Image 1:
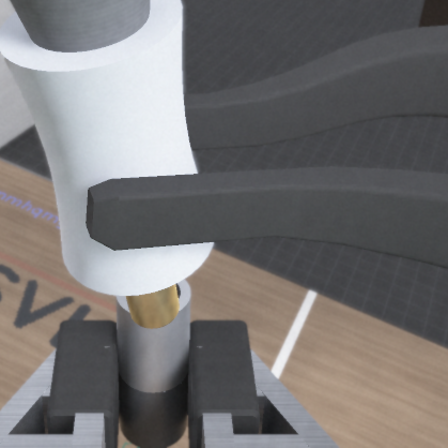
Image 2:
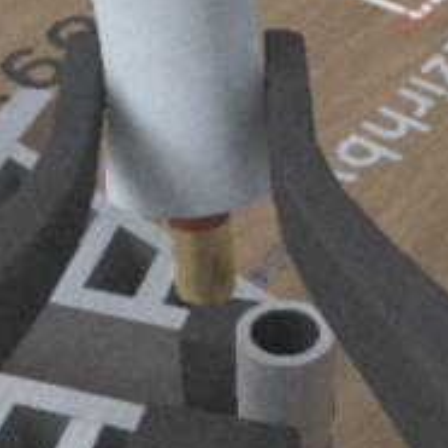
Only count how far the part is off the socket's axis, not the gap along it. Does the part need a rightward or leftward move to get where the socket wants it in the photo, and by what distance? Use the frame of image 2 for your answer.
Rightward, 8 mm
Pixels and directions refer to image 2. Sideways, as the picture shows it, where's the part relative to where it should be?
Too far left
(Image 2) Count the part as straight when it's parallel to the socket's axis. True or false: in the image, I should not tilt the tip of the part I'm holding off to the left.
False
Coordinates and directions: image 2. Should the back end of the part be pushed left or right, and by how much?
Right, 4°
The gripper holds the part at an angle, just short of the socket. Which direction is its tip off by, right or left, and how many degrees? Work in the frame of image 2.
Right, 4 degrees
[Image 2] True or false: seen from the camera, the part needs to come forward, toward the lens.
True
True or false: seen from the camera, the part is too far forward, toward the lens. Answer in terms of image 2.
False
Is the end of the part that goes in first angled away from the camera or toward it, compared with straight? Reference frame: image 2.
toward
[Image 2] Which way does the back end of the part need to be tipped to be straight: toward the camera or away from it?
The back end needs to be tipped toward the camera.
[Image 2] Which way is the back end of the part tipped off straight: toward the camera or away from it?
The back end is tipped away from the camera.
